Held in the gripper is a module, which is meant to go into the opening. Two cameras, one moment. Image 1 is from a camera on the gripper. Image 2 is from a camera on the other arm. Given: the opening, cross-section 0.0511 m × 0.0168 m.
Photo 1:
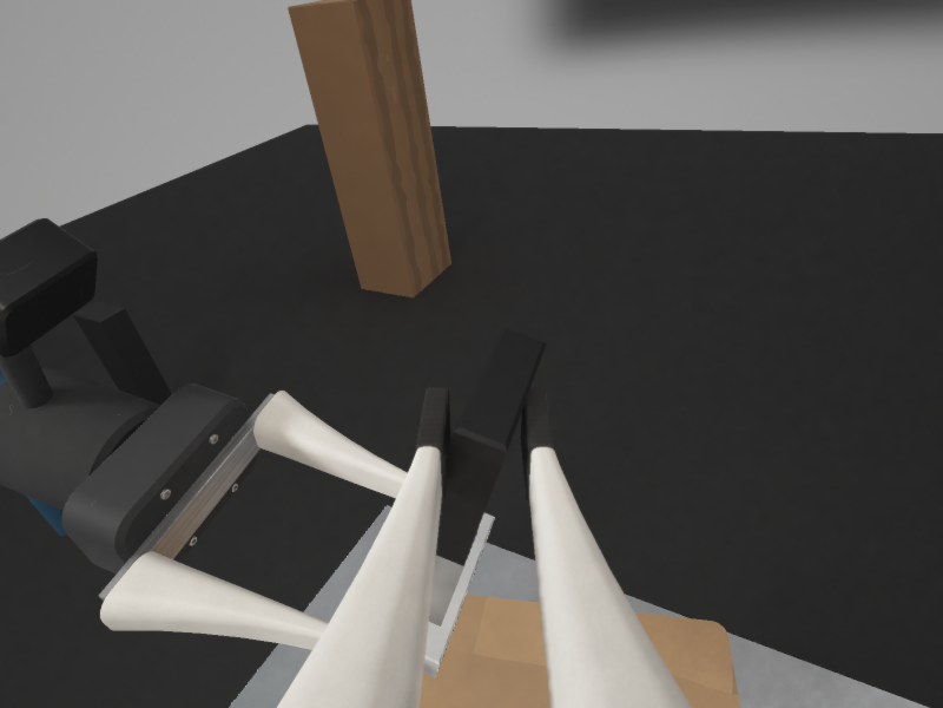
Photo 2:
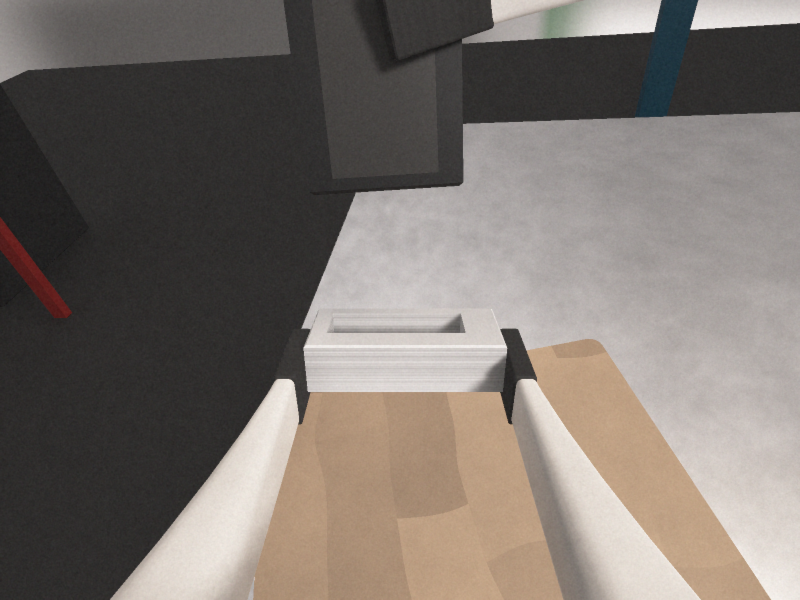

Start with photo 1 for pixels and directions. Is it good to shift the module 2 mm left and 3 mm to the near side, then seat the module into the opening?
No. Swing the module's tail end 2 deg left and 3 deg to the near side, pivoting on its leading end. Then make that move, and slide it straight in.

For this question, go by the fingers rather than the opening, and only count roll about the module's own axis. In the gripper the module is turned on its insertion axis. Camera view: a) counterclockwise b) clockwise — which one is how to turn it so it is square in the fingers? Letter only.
a

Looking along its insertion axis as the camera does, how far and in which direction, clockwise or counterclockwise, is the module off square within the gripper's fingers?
It's 17° clockwise off square in the fingers.
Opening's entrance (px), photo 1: (445, 564)
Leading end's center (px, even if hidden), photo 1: (464, 503)
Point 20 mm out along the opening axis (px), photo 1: (450, 544)
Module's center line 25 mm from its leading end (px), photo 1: (477, 465)
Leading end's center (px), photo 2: (386, 187)
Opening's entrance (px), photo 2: (396, 322)
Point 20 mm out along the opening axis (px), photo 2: (396, 273)
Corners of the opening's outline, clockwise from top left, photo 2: (332, 313), (460, 313), (465, 332), (326, 332)
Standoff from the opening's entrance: 51 mm
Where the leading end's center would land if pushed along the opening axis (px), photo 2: (389, 321)
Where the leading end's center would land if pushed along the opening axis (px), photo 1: (450, 560)
